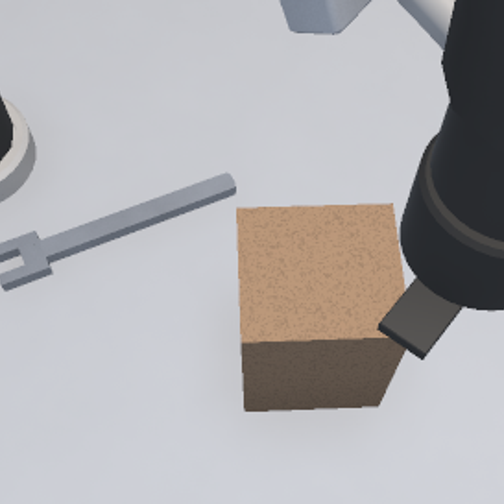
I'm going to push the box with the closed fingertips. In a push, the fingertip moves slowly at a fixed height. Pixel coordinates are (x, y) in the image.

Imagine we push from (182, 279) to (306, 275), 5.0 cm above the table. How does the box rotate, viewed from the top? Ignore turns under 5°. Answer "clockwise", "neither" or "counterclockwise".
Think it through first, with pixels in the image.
In the image, it goes mostly right.
The center of mass is at (313, 315).
The push's line passes above the center of mass.
Pushing right, above the center of mass, turns it clockwise.
Answer: clockwise
